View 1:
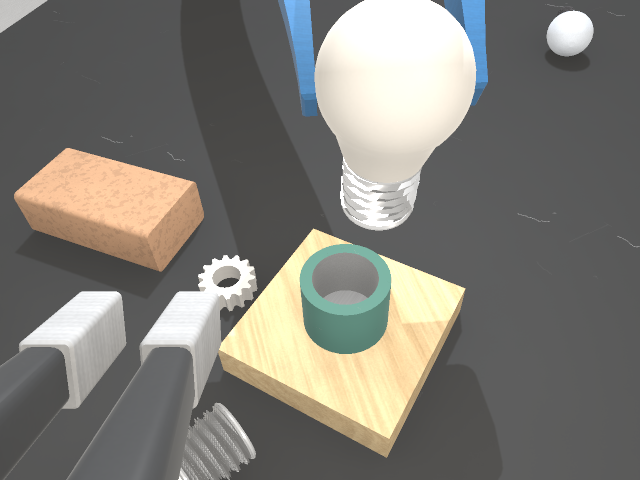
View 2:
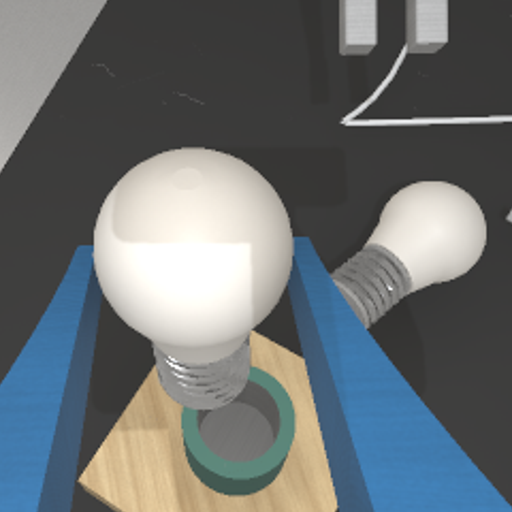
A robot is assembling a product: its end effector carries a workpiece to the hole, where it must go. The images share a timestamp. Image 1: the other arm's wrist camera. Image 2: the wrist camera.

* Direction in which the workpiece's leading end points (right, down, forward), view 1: [0.00, 0.56, 0.83]
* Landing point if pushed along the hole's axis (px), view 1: [372, 279]
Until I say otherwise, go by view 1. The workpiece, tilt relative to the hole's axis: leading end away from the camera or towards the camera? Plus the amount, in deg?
Away, 8.4°
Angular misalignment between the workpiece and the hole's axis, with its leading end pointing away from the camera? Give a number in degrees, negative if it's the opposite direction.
8.4
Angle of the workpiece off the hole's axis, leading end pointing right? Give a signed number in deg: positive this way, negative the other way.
-2.8
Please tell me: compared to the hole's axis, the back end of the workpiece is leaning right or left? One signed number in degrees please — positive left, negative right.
-2.8
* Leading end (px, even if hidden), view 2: [203, 368]
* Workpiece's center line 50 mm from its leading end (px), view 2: [194, 258]
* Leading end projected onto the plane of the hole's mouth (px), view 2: [204, 414]
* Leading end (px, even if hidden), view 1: [376, 202]
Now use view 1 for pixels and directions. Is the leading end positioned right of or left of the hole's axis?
Right
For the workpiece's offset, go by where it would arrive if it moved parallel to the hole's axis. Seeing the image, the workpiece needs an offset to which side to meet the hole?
The left
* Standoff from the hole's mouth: 42.8 mm
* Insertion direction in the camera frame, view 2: [0.02, 0.54, 0.84]
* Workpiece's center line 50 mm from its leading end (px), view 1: [392, 90]
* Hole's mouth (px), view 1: [345, 277]
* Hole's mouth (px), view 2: [238, 418]
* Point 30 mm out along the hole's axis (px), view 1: [345, 226]
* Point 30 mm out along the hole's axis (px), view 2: [242, 389]
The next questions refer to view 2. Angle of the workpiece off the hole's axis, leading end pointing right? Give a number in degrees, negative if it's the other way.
2.6
